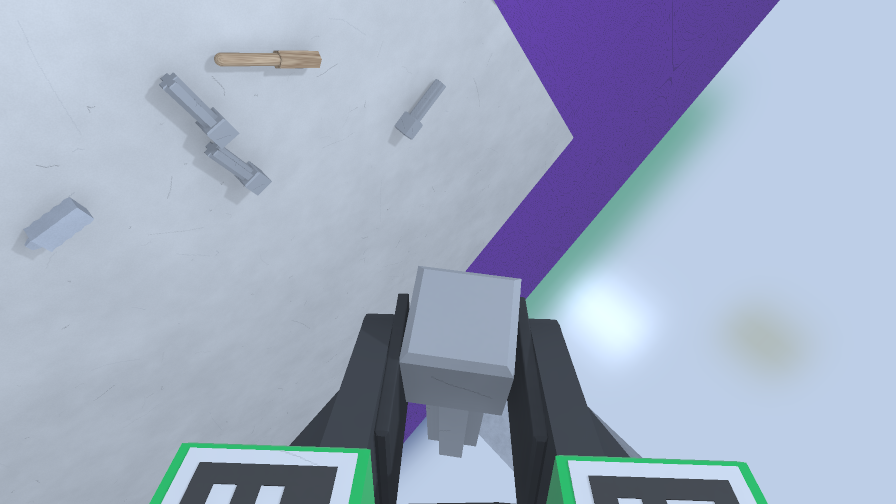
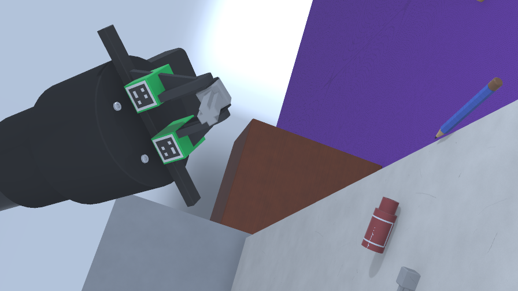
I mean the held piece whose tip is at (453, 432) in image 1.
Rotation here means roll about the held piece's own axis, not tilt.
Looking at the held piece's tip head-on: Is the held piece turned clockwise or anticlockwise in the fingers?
Anticlockwise
